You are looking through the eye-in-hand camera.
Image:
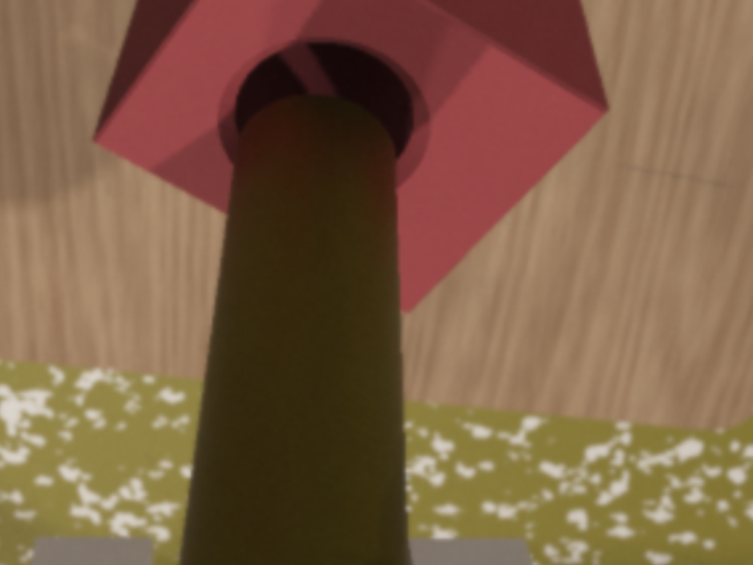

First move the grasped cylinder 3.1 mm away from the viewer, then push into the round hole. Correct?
No. That move goes the wrong way. Shift the grasped cylinder 3.1 mm toward the viewer. Then push it straight in.
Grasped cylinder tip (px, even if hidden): (315, 152)
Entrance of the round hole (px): (323, 126)
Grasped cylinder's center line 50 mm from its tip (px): (298, 483)
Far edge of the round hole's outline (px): (318, 197)
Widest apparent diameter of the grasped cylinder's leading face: 136 px
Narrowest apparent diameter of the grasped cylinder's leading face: 107 px
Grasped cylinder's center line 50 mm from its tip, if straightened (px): (292, 479)
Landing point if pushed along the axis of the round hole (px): (315, 145)
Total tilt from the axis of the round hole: 1°
